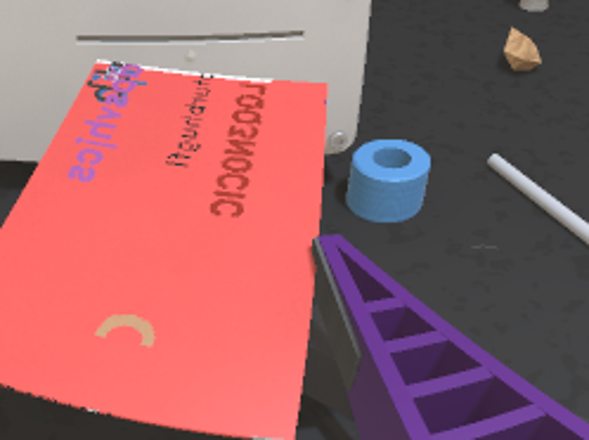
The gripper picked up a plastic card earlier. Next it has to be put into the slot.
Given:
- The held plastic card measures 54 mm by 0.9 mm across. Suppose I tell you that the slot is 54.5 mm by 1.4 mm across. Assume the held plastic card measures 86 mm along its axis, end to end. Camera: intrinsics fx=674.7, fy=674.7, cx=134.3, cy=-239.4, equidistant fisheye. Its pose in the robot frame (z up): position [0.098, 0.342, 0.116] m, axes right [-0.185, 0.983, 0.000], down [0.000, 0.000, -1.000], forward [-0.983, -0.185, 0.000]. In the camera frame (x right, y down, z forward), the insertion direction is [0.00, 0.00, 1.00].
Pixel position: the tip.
(210, 74)
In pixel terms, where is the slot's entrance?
(191, 39)
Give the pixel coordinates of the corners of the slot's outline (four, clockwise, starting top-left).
(80, 36), (299, 32), (299, 37), (80, 42)
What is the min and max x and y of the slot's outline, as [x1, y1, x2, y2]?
[80, 32, 299, 42]
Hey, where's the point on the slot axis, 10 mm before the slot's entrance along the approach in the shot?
(195, 56)
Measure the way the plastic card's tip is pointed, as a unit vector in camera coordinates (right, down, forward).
[0.26, -0.20, 0.95]
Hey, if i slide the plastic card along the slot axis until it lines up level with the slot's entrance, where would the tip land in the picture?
(206, 59)
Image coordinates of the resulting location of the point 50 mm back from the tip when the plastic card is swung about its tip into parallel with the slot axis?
(240, 203)
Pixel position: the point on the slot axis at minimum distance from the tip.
(194, 53)
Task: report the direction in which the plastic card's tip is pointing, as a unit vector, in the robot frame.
[-0.98, 0.08, 0.20]
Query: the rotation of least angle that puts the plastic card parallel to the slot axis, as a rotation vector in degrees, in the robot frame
[2, -11, 15]
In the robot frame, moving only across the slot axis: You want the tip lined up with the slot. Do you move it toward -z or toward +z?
+z
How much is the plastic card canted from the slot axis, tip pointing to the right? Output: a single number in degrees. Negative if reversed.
+17
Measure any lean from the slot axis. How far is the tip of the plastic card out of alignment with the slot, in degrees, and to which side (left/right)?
17 degrees, right
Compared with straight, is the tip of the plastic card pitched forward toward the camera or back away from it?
The tip is pitched forward toward the camera.
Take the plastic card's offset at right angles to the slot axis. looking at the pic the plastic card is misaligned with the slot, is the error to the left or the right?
to the right
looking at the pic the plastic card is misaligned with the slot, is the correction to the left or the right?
to the left
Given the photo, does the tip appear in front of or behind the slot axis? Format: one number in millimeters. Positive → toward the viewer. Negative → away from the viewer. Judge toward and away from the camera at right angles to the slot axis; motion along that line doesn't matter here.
-6.3
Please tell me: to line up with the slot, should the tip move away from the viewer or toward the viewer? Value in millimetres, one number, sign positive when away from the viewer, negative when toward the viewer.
-6.3
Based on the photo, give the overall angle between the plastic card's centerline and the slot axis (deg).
19°
